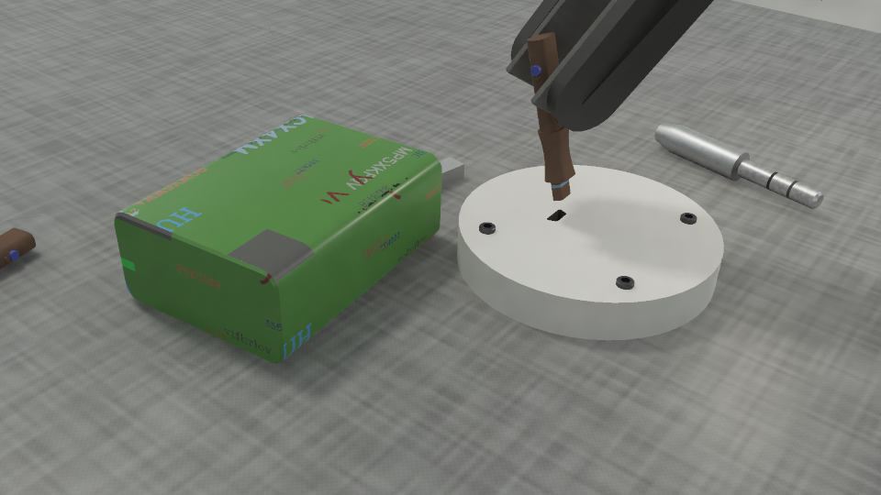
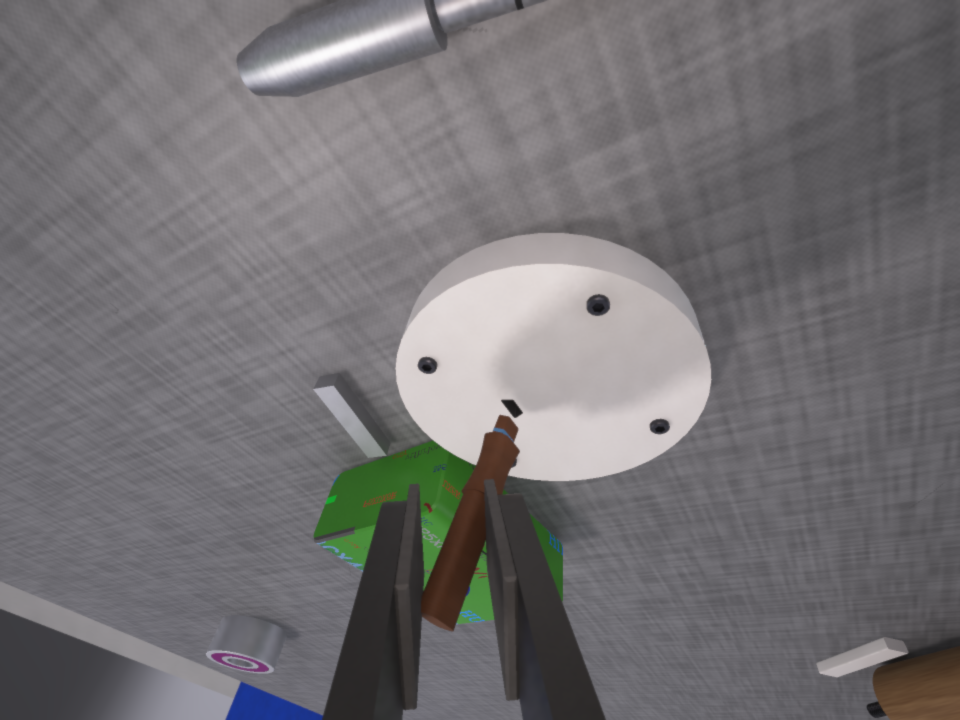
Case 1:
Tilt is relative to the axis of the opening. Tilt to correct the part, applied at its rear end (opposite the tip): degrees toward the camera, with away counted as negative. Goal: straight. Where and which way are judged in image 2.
8.0°
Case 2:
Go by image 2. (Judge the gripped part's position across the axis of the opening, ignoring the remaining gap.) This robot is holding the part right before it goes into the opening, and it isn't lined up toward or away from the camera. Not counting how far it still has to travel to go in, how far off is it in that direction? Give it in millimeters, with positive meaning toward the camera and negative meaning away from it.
+1.3 mm
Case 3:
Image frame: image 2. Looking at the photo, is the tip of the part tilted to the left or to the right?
To the right.
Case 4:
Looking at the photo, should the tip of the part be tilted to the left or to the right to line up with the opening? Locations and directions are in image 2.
To the left.
